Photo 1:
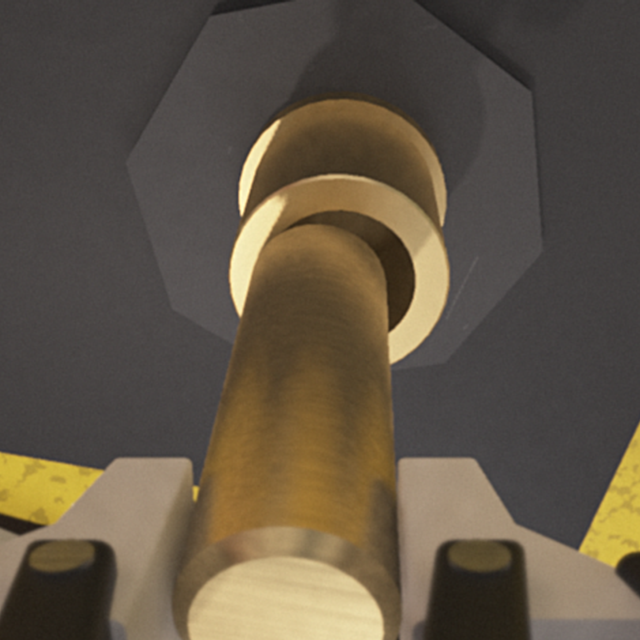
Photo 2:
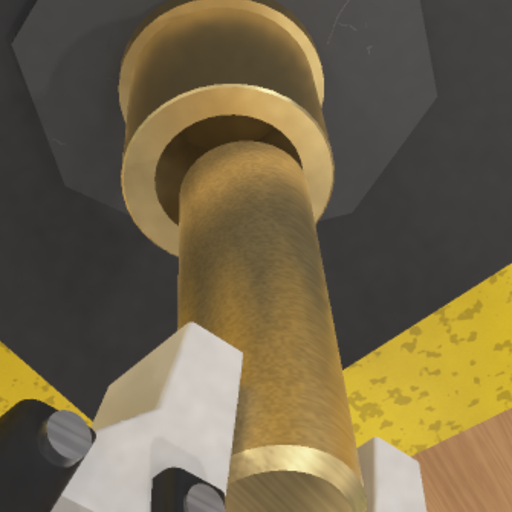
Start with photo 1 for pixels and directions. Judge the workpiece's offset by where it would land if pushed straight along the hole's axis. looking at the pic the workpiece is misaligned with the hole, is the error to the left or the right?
to the left
